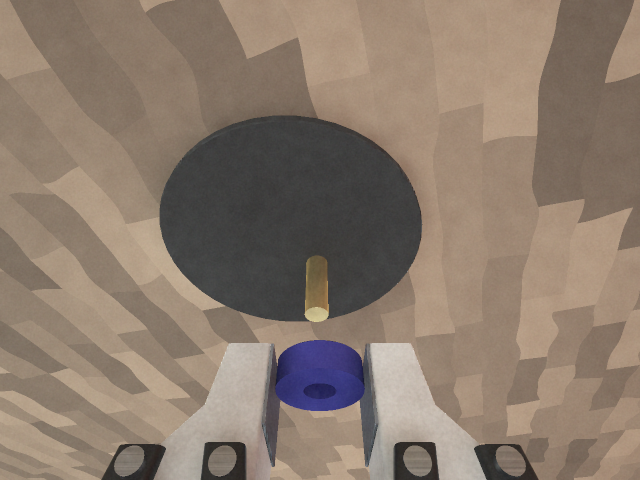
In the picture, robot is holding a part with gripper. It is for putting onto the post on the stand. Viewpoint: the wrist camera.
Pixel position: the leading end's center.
(319, 363)
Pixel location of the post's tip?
(316, 314)
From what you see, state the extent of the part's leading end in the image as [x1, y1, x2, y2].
[278, 339, 362, 383]
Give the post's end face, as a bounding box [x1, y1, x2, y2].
[304, 307, 328, 321]
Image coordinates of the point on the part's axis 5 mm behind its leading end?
(319, 383)
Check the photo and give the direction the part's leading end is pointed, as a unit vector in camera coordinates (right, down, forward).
[0.00, -0.66, 0.76]
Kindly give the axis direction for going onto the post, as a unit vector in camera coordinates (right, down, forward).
[0.00, -0.66, 0.76]
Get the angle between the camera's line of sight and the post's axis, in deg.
53°
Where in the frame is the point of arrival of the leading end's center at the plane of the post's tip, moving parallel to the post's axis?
(319, 326)
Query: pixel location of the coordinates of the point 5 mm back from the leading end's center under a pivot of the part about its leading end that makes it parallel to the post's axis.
(319, 383)
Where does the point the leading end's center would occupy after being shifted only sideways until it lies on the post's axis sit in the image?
(316, 352)
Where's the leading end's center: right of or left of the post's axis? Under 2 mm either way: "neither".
neither
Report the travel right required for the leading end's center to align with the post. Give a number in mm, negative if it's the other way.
-1
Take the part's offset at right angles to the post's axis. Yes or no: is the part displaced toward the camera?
No
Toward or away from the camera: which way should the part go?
Toward the camera
